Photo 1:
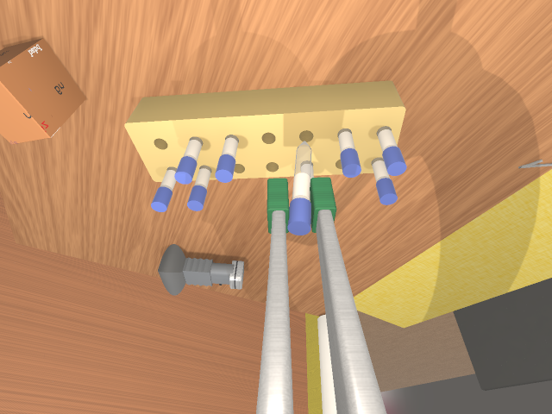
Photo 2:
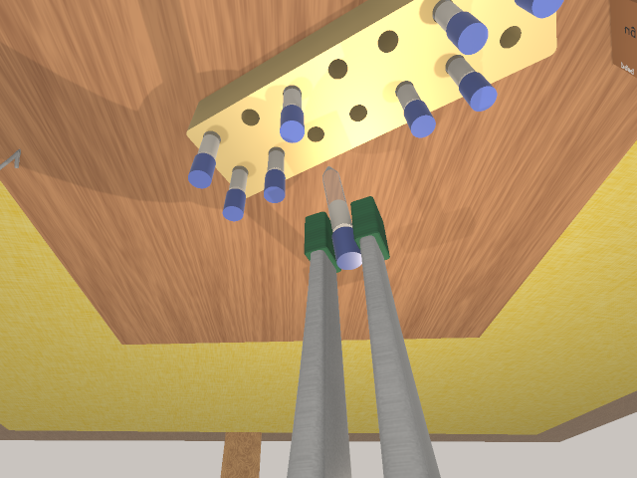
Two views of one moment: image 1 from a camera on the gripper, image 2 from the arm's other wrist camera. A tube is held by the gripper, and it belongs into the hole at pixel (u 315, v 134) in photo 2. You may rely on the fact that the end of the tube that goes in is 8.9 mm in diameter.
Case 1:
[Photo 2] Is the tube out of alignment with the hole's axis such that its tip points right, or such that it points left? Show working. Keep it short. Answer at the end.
Tip at (328, 168)
50 mm back along its center line: (343, 233)
If it were straight, that would be at (337, 236)
The difference has a component of 6.9 px right
At about 2.33 px/mm, that's 6.9 / 2.33 = 3.0 mm
Its rear end leans asin(3.0 / 50) = 3° that way, so its tip points left
Answer: Left
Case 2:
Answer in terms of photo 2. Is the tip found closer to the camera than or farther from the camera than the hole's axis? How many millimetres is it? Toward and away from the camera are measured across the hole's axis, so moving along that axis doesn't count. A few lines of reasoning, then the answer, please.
Photo 2: tip at (328, 168), hole at (315, 134)
Photo 1: tip at (304, 142), hole at (306, 136)
Let g be the gap along the axis, d the offset away from photo 2's camera, and s the offset to the right in photo 2
s ≈ 5.1 mm
In photo 2 it looks 17.6 mm out along the axis: 0.5 g + 0.87 d - 0.02 s = 17.6
In photo 1 it looks 3.6 mm out along the axis: 0.57 g - 0.75 d - 0.33 s = 3.6
Solving: g = 20.5 mm, d = 8.6 mm
Answer: 8.6 mm farther
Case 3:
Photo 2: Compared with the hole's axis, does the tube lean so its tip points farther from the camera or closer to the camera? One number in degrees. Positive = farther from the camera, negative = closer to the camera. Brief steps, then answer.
Tip at (328, 168)
50 mm back along its center line: (343, 233)
If it were straight, that would be at (337, 236)
The difference has a component of 1.8 px closer to the camera
At about 1.61 px/mm, that's 1.8 / 1.61 = 1.1 mm
Its rear end leans asin(1.1 / 50) = 1° that way, so its tip points farther from the camera
Answer: 1
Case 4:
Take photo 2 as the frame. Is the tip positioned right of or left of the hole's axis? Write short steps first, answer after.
Tip at (328, 168), hole at (315, 134)
Gap along the axis ≈ 20.5 mm
Pushed straight in, it lands at (326, 147)
Its miss has a component of 9.1 px right
Scale that way ≈ 1.78 px/mm
Offset = 9.1 / 1.78 = 5.1 mm
Answer: Right
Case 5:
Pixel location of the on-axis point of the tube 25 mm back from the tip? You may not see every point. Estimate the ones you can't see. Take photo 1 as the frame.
(302, 169)
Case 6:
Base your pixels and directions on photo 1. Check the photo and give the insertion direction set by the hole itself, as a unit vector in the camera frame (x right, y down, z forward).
[0.04, -0.74, 0.67]
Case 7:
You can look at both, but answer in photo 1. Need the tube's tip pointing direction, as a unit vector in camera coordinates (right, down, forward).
[0.10, -0.74, 0.66]
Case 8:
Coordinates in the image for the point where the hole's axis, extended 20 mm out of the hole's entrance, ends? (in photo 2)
(317, 154)
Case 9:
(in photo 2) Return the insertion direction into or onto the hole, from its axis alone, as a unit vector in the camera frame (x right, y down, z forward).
[-0.05, -0.72, 0.69]
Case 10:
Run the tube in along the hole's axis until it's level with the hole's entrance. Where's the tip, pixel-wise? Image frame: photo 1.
(303, 123)
